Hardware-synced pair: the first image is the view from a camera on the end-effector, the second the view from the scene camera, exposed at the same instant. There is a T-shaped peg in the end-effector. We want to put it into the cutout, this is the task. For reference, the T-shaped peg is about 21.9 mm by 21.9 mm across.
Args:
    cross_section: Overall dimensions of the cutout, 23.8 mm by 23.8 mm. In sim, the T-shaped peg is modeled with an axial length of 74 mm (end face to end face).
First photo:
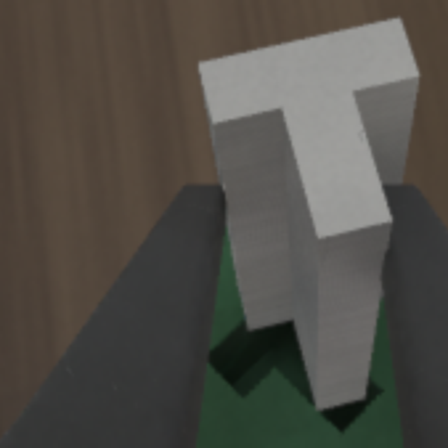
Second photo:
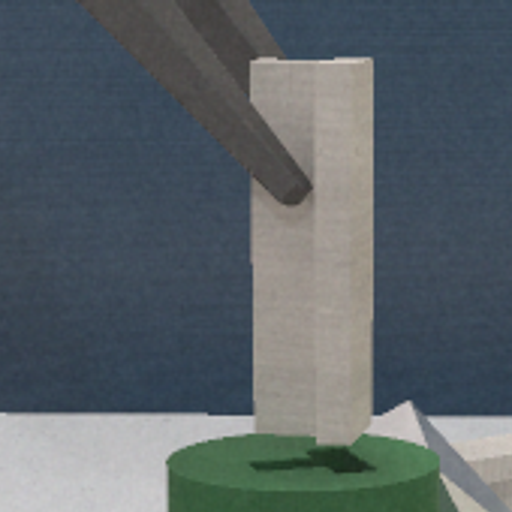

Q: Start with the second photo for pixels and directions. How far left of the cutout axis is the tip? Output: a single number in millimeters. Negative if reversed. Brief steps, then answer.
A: Tip at (309, 432), cutout at (307, 462)
Gap along the axis ≈ 7.0 mm
Pushed straight in, it lands at (310, 465)
Its miss has a component of 2.7 px right
Scale that way ≈ 4.78 px/mm
Offset = 2.7 / 4.78 = 0.6 mm
Answer: -0.6
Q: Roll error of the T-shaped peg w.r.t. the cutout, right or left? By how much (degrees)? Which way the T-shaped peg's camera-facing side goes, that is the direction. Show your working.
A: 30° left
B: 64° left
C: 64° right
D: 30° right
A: Across its tip, its midline runs from (258, 429) to (361, 434)
Matched to the cutout, that would run from (258, 435) to (359, 429)
So it's rolled about 30° left
Answer: A
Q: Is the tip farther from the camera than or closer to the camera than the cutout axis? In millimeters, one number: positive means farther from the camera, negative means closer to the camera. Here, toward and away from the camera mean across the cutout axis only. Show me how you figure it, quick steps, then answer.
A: The second photo: tip at (309, 432), cutout at (307, 462)
The first photo: tip at (322, 335), cutout at (308, 358)
Let g be the gap along the axis, d the offset away from the second photo's camera, and s the offset to the right in the second photo
s ≈ 0.6 mm
In the second photo it looks 6.2 mm out along the axis: 0.98 g + 0.22 d = 6.2
In the first photo it looks 2.1 mm across the axis (right is positive): -0.88 d - 0.48 s = 2.1
Solving: g = 6.9 mm, d = -2.7 mm
Answer: -2.7
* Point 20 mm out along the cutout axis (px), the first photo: (309, 322)
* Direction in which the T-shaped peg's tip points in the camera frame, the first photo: [0.01, 0.45, 0.89]
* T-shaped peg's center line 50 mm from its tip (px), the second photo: (309, 185)
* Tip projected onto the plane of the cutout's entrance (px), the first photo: (321, 348)
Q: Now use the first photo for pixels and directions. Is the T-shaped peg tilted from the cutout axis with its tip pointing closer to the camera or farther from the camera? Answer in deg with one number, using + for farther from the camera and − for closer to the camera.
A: 0
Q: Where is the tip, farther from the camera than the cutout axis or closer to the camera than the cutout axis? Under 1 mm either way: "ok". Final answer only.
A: Farther
